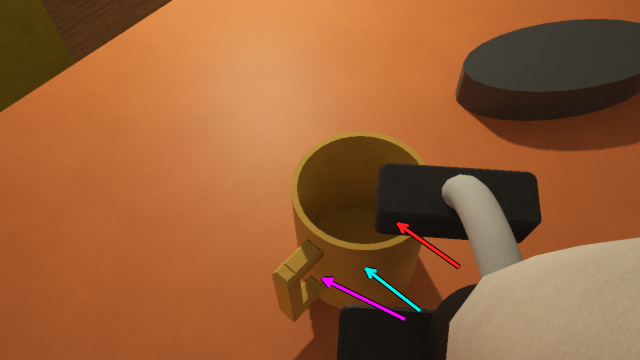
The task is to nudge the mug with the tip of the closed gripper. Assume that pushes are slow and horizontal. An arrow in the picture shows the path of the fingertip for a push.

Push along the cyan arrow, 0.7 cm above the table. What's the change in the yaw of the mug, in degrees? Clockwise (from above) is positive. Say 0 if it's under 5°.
0

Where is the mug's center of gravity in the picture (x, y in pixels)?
(352, 236)
